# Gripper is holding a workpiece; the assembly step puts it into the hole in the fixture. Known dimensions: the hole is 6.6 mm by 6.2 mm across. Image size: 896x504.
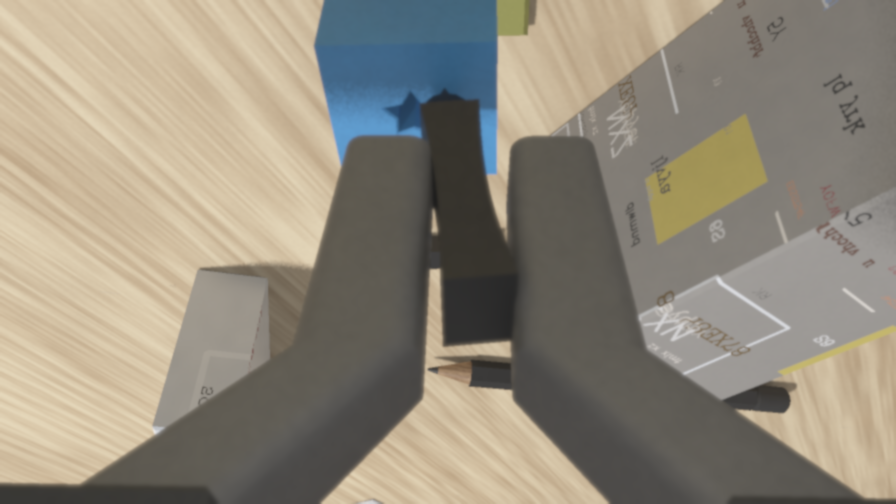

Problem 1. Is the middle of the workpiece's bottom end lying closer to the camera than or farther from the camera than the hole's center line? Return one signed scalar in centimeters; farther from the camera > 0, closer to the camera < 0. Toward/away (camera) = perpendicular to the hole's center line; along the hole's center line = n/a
-0.3

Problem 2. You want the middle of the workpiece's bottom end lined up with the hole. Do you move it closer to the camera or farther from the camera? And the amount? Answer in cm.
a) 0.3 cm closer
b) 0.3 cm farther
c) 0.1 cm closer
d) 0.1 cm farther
b

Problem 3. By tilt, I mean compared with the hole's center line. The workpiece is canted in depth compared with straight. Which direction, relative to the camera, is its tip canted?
Away from the camera

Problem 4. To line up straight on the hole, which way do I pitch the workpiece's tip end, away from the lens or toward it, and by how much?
Toward the lens, 9°

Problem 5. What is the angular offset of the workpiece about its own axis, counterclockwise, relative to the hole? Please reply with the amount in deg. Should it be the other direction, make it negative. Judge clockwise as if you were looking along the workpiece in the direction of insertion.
-2

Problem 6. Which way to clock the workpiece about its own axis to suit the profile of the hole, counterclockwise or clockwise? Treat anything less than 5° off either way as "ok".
ok

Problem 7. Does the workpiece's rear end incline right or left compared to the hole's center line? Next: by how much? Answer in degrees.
Right, 6°
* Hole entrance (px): (413, 115)
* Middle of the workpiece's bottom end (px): (444, 98)
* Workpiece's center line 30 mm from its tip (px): (475, 291)
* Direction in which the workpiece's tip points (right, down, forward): [-0.09, -0.69, 0.72]

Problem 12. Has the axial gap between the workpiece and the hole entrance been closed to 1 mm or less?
Yes
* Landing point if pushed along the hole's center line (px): (444, 96)
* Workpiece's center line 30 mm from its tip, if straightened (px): (434, 322)
